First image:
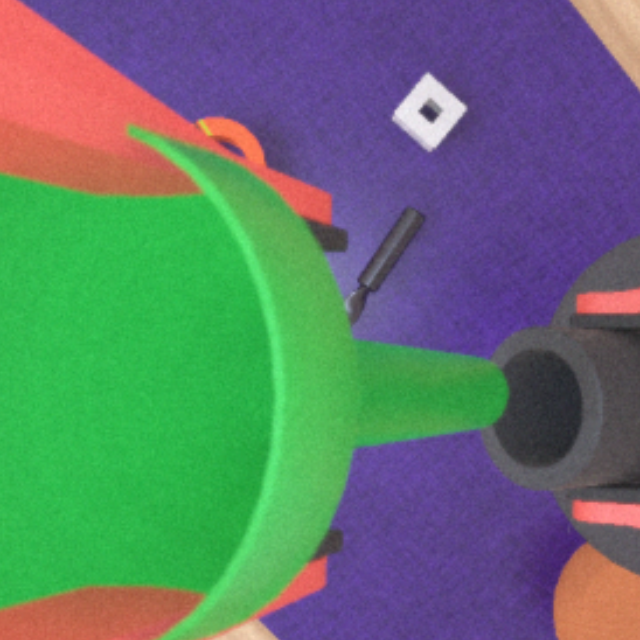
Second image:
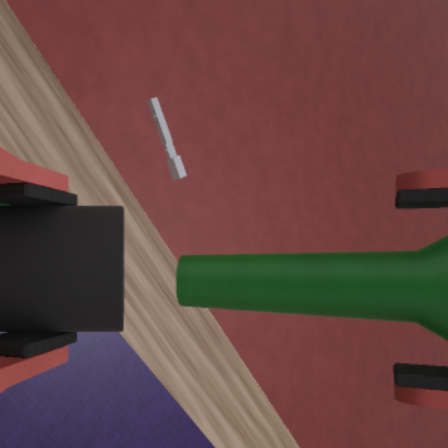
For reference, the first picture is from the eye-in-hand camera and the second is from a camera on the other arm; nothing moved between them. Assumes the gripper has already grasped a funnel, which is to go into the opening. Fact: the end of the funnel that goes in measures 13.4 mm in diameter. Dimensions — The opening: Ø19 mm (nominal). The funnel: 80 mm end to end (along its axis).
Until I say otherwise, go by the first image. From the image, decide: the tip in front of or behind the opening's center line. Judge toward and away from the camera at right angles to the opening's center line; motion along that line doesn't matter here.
Behind
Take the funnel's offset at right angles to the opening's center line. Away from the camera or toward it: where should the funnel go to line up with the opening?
Toward it
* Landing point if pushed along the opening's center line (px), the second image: (123, 280)
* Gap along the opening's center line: 12.2 mm
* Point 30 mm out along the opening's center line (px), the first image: (389, 410)
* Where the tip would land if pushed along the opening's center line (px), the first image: (528, 392)
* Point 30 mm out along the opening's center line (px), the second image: (268, 269)
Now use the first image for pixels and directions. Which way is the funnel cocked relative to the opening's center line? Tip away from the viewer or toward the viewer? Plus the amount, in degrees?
Away, 20°
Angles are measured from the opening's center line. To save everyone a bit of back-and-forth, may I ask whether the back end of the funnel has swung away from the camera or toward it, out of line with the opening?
Toward
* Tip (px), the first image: (474, 393)
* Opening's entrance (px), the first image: (535, 408)
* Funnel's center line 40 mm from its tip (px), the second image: (390, 286)
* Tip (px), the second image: (182, 280)
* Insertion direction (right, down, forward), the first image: [0.70, -0.02, 0.71]
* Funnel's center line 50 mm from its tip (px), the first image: (278, 393)
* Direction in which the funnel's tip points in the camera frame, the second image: [-0.95, -0.02, 0.31]
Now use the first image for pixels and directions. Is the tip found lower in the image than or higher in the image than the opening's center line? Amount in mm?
Higher, 2.4 mm
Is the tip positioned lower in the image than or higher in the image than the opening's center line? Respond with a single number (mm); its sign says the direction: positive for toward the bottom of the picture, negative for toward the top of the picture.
-2.4
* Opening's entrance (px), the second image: (124, 268)
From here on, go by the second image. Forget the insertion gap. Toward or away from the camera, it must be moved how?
Toward the camera
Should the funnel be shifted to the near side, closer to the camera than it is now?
Yes
